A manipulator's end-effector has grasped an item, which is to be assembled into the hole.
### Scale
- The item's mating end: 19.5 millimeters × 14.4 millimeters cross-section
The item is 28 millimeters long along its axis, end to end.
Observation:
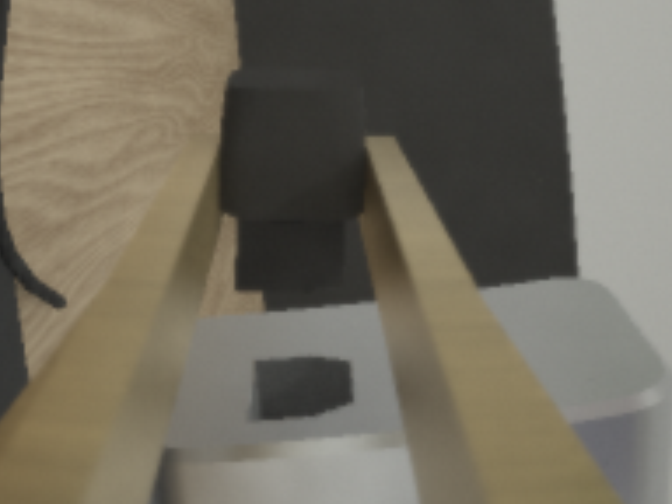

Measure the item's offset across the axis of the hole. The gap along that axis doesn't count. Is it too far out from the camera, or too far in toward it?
Too far in toward the camera, 4.3 mm.
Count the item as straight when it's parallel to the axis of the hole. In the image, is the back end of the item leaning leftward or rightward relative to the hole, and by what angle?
Rightward, 7°
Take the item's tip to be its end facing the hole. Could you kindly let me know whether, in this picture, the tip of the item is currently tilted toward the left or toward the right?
The tip is tilted toward the left.
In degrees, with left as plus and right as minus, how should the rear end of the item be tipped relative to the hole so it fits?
+7°
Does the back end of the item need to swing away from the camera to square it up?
No
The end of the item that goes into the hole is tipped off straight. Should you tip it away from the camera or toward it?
away
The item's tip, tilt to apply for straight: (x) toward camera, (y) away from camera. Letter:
y
